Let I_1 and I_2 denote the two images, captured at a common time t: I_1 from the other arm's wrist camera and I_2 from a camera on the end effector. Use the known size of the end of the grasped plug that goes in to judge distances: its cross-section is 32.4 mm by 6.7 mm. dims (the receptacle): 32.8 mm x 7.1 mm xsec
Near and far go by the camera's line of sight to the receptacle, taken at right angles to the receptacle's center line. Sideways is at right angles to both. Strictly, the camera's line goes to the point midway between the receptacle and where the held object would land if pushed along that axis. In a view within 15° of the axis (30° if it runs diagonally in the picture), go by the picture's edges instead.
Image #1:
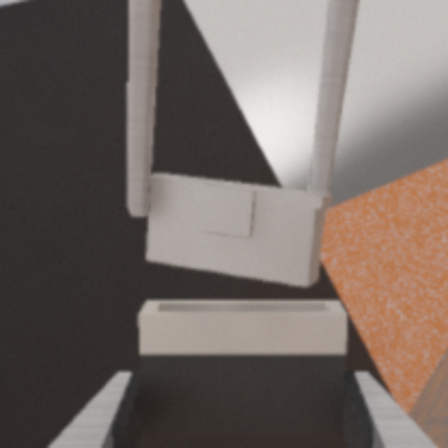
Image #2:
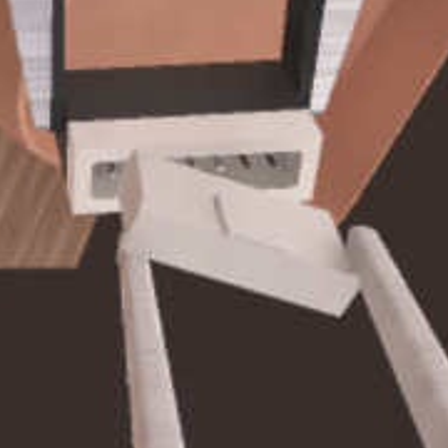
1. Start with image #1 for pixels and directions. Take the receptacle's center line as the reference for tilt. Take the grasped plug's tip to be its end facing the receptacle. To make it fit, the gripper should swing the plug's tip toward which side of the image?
Right
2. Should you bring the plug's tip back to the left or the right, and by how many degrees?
The right, 5.0°
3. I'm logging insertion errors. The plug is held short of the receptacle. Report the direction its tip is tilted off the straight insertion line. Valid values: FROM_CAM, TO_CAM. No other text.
FROM_CAM
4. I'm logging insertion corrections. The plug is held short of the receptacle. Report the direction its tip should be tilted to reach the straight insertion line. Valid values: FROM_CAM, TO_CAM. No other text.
TO_CAM
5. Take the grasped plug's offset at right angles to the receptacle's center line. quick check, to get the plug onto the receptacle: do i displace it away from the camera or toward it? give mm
away from the camera, 0.8 mm
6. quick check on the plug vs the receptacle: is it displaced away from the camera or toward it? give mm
toward the camera, 0.8 mm
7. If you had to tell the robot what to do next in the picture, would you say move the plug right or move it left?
I'd say move it right.
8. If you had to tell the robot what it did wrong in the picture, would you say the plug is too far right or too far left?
I'd say it's too far left.
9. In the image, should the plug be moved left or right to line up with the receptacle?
Right
